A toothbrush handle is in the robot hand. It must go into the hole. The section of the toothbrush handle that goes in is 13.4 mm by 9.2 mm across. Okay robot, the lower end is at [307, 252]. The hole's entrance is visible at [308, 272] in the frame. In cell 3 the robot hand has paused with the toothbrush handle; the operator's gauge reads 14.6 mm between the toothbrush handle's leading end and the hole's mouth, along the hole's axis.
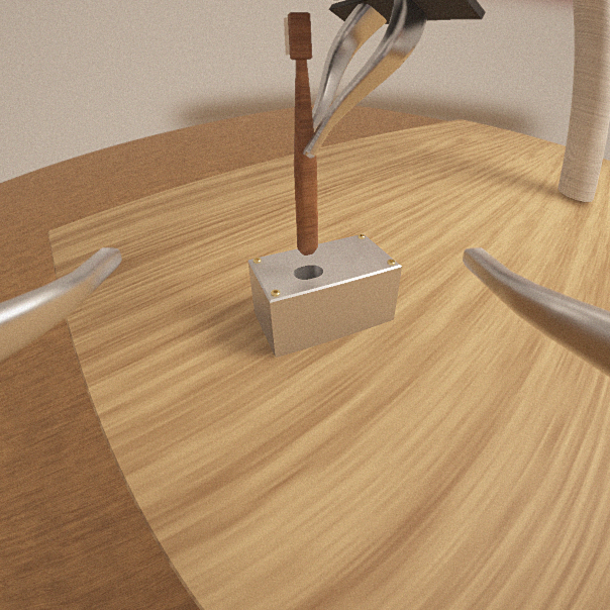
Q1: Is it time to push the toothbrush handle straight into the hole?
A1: Yes. It's lined up and straight, so slide it straight in.
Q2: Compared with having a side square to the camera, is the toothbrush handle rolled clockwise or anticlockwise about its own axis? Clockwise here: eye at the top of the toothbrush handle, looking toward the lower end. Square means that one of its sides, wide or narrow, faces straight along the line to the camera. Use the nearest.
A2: Anticlockwise
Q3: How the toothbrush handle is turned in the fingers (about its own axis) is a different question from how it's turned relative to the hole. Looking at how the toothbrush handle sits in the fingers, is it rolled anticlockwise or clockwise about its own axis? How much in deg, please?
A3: 0.0 deg
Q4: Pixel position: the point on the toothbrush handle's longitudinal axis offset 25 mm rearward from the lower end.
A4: [306, 216]
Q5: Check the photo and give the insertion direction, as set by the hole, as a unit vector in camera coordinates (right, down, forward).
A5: [0.05, 0.87, 0.49]
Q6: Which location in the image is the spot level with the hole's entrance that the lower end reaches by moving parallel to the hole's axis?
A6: [308, 272]
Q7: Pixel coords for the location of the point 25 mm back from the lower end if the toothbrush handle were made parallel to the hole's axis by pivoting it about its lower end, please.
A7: [306, 216]
